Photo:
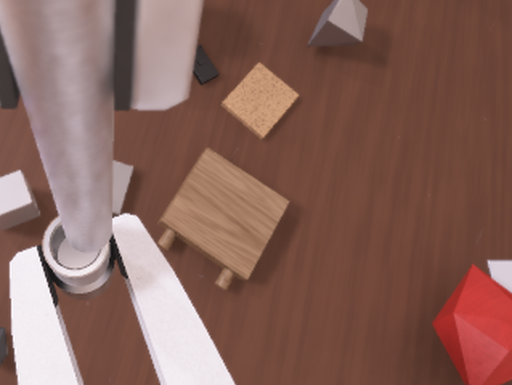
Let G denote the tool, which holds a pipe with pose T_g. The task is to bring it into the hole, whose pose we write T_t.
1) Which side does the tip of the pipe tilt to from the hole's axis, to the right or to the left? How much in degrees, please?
0 degrees
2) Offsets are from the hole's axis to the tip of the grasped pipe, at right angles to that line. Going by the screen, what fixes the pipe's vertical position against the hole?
Bring it lower
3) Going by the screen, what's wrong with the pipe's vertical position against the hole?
It's high
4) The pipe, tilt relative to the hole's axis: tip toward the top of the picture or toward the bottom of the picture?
down
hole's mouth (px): [75, 242]
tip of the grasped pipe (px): [88, 228]
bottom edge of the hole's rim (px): [74, 268]
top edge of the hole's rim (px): [76, 218]
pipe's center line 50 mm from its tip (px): [74, 128]
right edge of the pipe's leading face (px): [112, 228]
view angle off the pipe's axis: 16 degrees
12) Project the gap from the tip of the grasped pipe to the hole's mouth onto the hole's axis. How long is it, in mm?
Can't tell exactly from nearly end-on: about 0 to 11 mm. A side view would help.
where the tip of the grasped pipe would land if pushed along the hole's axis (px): [89, 231]
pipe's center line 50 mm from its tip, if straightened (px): [73, 143]
